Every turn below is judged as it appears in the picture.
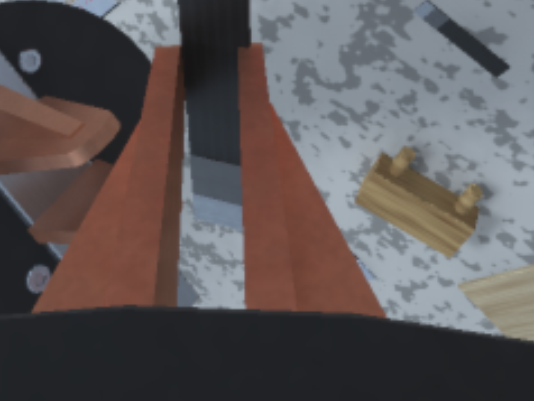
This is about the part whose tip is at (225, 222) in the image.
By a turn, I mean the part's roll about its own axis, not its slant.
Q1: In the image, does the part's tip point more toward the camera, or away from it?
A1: away
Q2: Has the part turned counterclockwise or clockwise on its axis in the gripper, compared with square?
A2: clockwise
